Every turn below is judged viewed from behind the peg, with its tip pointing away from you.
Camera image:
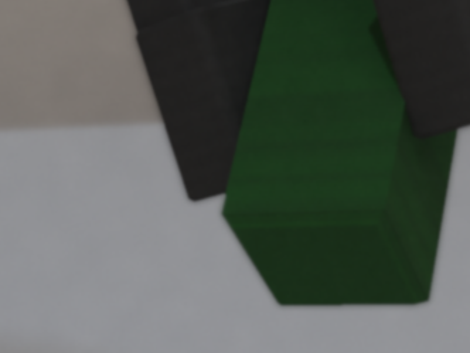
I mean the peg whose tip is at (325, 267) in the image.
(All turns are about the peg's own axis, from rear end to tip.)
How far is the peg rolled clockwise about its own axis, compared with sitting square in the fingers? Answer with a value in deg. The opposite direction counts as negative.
-20
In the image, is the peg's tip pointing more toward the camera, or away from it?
Toward
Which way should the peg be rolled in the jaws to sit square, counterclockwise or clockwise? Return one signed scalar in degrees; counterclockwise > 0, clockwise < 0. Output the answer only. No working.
-20
